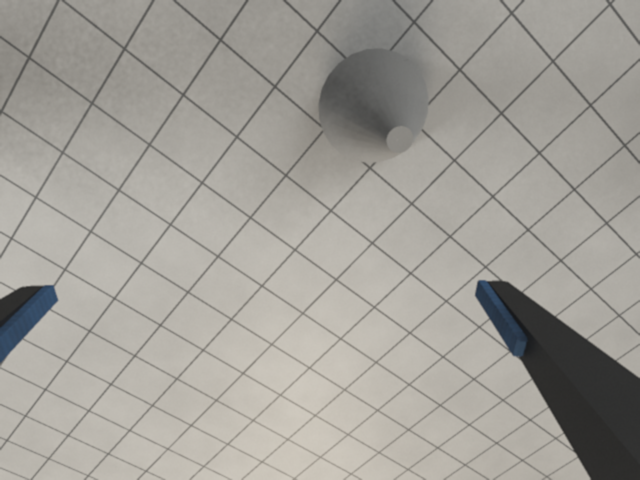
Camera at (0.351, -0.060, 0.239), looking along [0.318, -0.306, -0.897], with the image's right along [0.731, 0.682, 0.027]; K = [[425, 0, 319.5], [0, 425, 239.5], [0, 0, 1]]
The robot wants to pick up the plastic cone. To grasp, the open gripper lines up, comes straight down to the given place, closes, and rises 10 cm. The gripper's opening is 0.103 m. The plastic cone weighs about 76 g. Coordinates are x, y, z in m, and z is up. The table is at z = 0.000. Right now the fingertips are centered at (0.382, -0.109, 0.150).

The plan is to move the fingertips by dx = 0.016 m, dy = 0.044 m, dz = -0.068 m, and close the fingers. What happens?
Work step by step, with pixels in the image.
Open fingertips: (254, 138) and (531, 138)
Their height above the table: 0.082 m
Way in: clear.
Between the pads: nothing. They close 0.008 m short of it.
Answer: The fingers miss it, and close on air.
